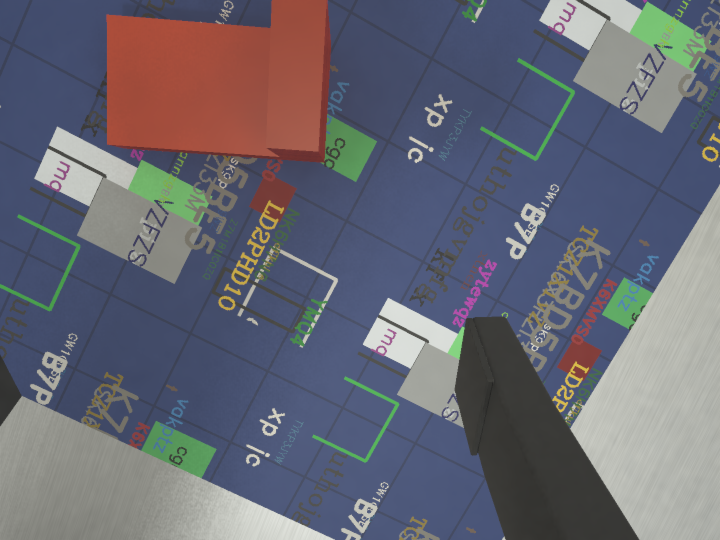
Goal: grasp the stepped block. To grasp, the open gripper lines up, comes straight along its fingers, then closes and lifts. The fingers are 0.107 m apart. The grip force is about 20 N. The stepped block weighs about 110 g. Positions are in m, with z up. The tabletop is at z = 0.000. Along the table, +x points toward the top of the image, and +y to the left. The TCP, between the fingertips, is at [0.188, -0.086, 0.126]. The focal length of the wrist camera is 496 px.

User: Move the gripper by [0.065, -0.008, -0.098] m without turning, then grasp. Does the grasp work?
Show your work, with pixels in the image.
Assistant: Open fingertips: [170, 130] and [430, 131]
Their height above the table: 0.028 m
Way in: clear.
The fingers overlap it by 0.030 m from their tips.
Width at the pads: 0.019 m
Once gripped, the pads press on it head-on.
Weight: about 110 g
Center of mass: [245, 91]
The pads can hold that.
Answer: Yes

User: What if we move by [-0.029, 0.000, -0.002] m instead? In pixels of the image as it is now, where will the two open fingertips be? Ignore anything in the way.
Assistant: [21, 471] and [454, 462]

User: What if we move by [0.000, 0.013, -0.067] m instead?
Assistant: [93, 301] and [384, 299]
